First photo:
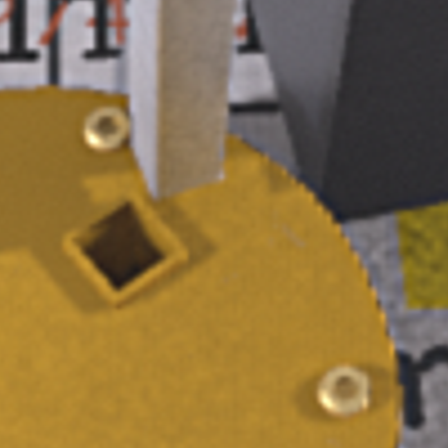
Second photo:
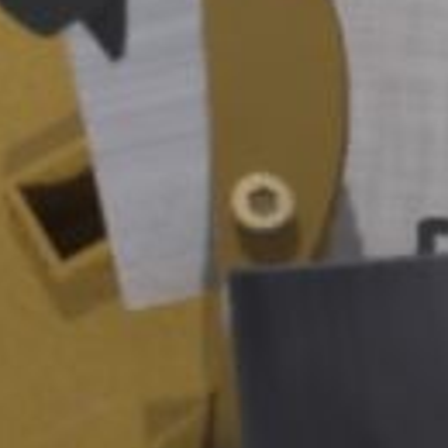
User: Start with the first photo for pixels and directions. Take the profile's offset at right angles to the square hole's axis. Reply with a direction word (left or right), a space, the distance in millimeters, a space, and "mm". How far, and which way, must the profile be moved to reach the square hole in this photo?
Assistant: left 7.8 mm
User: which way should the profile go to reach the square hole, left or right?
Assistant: left
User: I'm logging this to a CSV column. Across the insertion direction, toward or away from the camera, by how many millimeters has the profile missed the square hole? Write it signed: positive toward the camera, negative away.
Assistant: -9.7
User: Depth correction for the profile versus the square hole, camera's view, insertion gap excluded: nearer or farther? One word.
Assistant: nearer
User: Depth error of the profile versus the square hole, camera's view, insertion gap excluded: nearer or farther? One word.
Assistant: farther
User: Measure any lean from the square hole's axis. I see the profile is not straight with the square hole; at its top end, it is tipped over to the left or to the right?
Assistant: It is tipped to the right.
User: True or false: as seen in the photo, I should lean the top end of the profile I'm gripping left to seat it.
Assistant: True
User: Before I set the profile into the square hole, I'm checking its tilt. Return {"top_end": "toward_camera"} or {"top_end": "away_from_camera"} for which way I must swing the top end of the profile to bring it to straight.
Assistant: {"top_end": "away_from_camera"}
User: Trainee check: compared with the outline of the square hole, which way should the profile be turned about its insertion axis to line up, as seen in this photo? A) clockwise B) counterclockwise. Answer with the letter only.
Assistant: B
